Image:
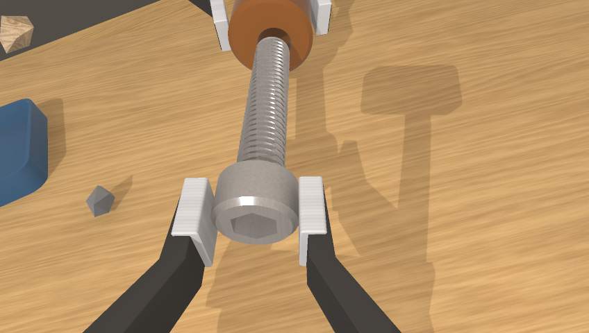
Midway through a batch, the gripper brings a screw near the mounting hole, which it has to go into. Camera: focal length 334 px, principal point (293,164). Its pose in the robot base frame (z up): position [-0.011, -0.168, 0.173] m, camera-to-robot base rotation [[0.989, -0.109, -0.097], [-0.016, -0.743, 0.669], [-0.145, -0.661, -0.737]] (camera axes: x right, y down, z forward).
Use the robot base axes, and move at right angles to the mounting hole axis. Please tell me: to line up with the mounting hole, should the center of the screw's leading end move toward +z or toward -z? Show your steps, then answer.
Move to the right ≈ 0.7 mm, along [0.97, 0.00, -0.24]
Move further from the camera ≈ 2.1 mm, along [-0.24, 0.03, -0.97]
z: 0.7 × -0.24 + 2.1 × -0.97 = -2.2 mm
So: -z
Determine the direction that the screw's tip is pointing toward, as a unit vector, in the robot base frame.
[0.03, 1.00, 0.02]
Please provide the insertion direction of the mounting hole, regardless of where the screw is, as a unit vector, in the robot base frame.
[0.01, 1.00, 0.03]
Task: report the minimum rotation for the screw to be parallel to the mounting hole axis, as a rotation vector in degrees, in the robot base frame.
[1, 0, 1]
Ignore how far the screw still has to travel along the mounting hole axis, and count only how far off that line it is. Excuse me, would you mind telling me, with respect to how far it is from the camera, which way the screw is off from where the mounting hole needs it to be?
Too near the camera
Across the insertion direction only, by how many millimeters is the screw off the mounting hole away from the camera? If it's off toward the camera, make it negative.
-2.1 mm
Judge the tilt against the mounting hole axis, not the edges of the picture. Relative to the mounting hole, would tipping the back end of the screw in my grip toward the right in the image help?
Yes
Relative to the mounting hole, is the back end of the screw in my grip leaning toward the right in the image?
No
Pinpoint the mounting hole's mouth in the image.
(274,44)
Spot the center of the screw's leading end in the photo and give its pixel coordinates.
(272,51)
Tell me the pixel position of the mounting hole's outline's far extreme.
(273,59)
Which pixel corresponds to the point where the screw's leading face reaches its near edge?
(273,37)
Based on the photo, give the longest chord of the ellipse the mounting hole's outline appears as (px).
35
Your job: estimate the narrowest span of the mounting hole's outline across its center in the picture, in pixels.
31
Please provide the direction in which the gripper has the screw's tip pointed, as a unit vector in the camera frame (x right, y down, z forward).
[0.01, -0.76, 0.65]
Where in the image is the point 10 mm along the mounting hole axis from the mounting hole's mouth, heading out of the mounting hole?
(273,53)
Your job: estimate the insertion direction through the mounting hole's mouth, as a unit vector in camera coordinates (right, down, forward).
[-0.01, -0.76, 0.65]
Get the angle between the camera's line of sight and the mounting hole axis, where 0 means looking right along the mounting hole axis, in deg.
30
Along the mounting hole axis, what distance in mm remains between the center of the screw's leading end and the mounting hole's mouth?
12.1 mm
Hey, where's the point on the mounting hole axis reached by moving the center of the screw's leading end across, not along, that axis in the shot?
(273,55)
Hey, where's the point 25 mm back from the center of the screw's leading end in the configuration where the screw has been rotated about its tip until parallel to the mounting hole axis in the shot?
(271,77)
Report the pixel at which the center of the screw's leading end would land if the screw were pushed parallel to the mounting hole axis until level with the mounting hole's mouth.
(273,40)
